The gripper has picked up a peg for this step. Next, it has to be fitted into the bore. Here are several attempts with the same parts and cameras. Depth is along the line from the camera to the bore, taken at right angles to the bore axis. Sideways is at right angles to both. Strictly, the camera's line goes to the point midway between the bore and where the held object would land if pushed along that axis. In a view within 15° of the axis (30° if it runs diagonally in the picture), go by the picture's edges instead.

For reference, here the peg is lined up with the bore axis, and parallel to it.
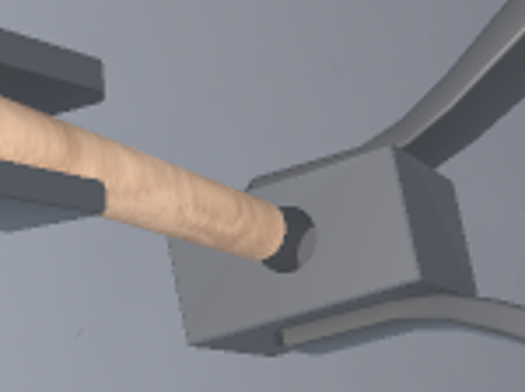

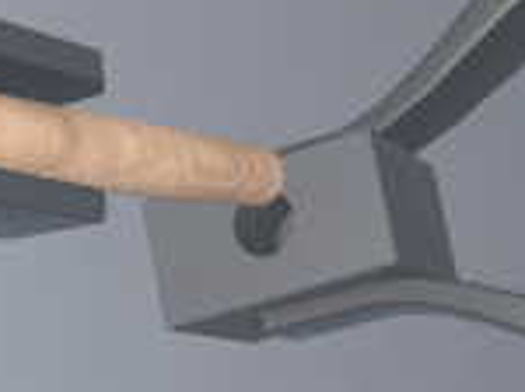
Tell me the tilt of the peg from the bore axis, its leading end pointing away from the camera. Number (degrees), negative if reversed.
+3
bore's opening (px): (263, 223)

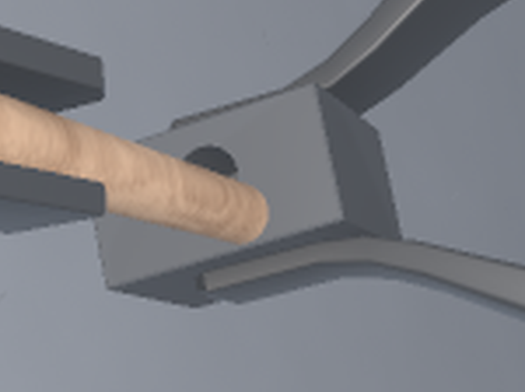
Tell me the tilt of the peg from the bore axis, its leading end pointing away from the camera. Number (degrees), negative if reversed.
+1
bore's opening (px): (206, 180)
